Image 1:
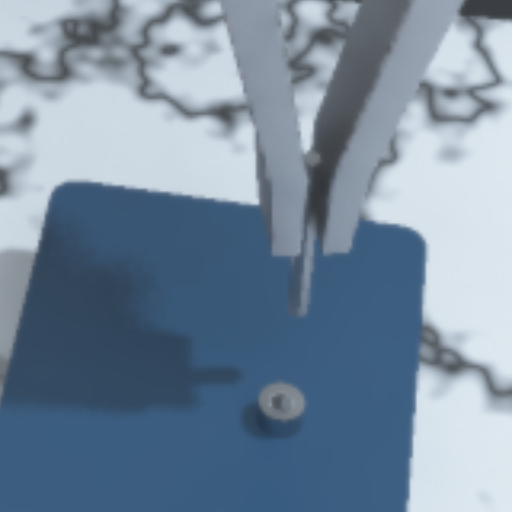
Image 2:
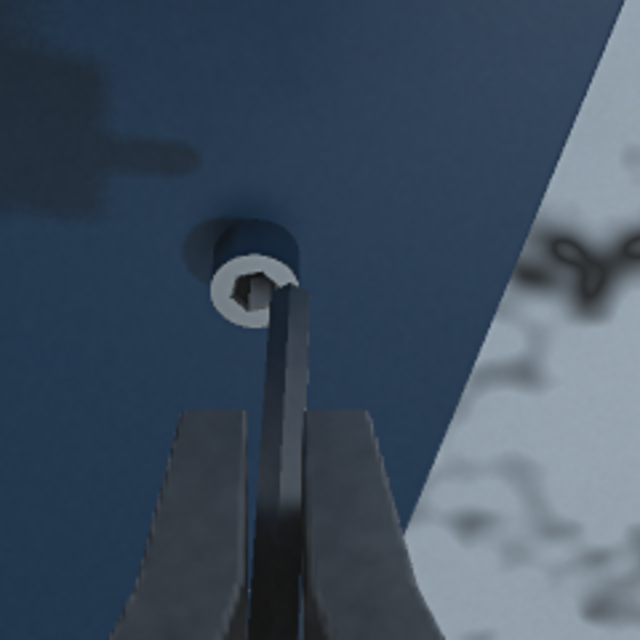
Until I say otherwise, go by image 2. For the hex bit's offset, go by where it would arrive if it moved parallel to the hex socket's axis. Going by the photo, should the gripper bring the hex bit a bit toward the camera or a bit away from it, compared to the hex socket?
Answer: A bit away from the camera, 9.9 mm.
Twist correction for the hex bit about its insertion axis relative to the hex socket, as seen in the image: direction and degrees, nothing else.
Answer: clockwise 15.7°
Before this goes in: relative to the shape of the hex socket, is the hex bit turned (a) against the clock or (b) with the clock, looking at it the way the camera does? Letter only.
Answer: a
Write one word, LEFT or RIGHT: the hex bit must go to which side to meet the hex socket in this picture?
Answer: LEFT
